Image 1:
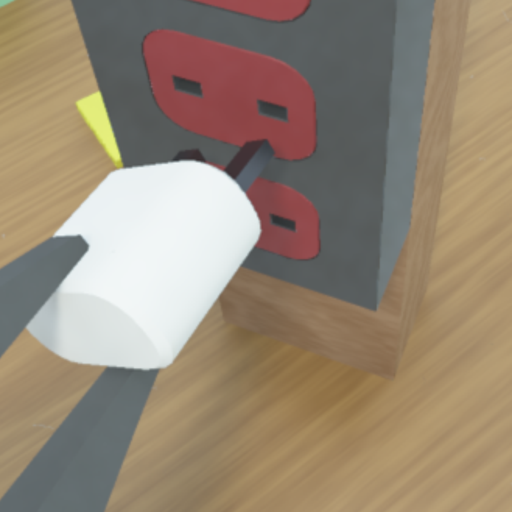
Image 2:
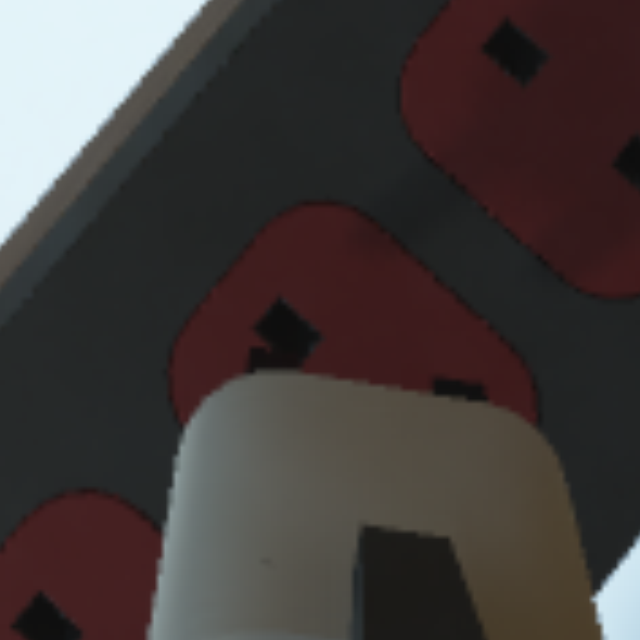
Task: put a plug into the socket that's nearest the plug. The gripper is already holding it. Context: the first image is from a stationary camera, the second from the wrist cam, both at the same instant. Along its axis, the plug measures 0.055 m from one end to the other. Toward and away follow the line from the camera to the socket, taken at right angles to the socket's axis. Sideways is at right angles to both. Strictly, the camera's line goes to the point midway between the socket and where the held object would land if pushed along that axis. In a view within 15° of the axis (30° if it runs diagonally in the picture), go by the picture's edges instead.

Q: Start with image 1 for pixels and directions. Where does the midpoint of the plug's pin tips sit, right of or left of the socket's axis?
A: right
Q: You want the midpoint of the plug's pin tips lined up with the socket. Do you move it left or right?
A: left
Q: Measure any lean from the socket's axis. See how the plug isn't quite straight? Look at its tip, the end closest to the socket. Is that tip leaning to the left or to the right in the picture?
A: Right
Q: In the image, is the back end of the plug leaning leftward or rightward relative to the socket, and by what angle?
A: Leftward, 7°
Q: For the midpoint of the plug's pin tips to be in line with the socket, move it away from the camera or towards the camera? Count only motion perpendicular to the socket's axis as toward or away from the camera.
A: towards
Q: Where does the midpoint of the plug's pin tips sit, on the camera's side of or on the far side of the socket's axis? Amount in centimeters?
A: 0.35 cm to the far side
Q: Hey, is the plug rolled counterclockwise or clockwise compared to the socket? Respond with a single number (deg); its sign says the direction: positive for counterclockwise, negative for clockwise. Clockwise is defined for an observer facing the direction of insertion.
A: +32
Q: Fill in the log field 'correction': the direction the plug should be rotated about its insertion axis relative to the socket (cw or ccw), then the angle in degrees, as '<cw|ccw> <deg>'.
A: cw 32
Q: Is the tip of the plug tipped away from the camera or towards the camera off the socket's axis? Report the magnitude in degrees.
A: 4 degrees away
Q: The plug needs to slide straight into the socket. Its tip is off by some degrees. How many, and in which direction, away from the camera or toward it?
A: 4 degrees, away from the camera.
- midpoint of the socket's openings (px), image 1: (229,98)
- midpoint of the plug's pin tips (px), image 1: (226,150)
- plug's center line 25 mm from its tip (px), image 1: (167,223)
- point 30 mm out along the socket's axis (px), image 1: (170,195)
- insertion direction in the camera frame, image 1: [0.37, -0.74, 0.56]
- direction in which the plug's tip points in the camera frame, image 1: [0.44, -0.65, 0.62]
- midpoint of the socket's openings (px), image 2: (353,394)
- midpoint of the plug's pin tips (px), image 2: (364,379)
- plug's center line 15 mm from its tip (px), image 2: (368,466)
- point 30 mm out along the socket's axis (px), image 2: (362,538)
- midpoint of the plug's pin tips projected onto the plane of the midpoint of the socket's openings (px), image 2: (360,338)
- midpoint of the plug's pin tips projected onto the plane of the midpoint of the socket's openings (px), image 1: (245,118)
